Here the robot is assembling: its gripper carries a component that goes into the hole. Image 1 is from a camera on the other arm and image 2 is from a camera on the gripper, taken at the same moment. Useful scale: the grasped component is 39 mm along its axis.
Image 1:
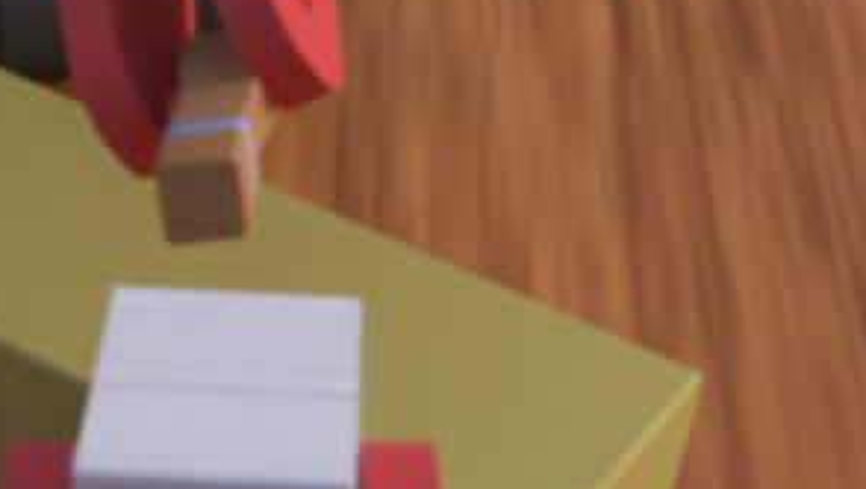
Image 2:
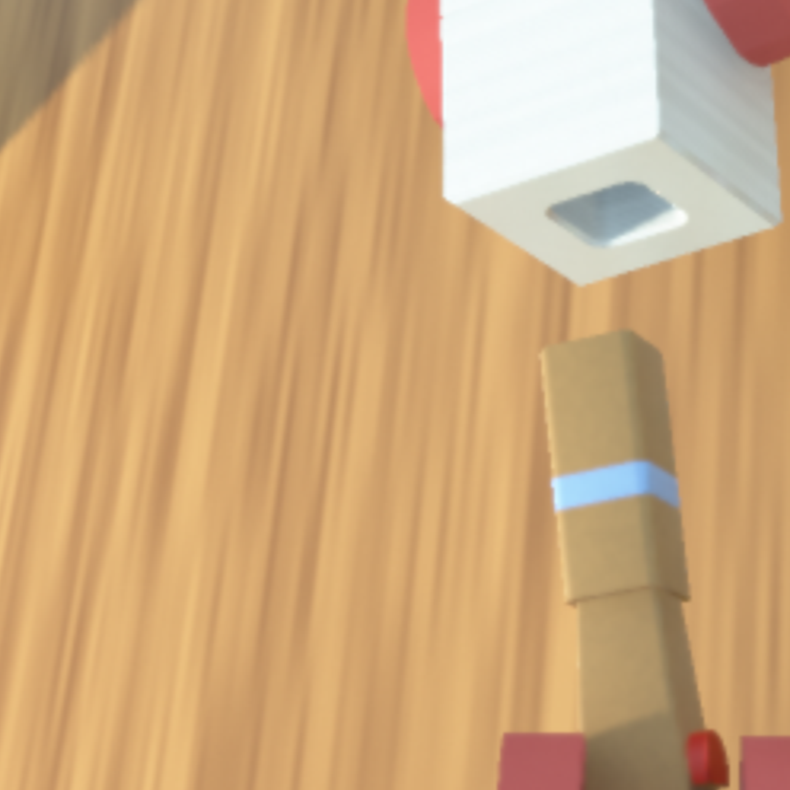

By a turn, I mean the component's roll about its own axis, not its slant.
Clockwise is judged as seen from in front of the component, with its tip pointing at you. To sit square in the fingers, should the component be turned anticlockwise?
yes

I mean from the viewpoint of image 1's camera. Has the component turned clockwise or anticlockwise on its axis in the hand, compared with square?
clockwise

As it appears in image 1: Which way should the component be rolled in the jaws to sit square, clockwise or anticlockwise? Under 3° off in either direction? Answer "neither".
anticlockwise

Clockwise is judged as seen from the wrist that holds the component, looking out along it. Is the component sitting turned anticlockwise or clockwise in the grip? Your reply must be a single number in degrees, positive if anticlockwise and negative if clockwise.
20
